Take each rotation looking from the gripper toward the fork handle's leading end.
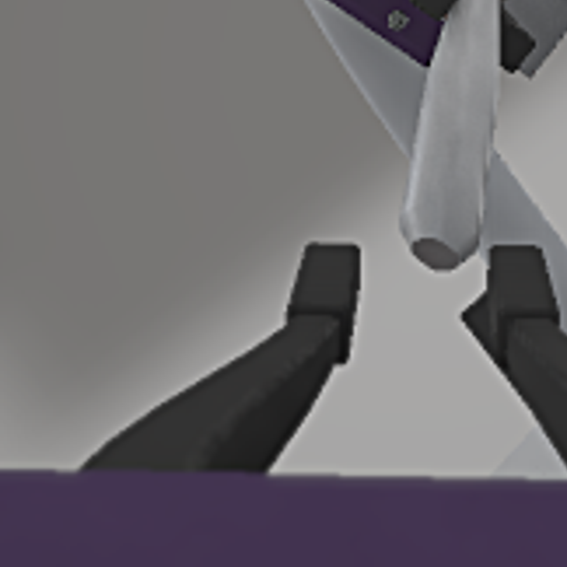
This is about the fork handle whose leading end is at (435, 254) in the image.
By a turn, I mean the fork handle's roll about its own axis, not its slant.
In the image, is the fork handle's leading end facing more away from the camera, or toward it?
Toward
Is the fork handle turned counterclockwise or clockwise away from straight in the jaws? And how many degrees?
Counterclockwise, 4.5°
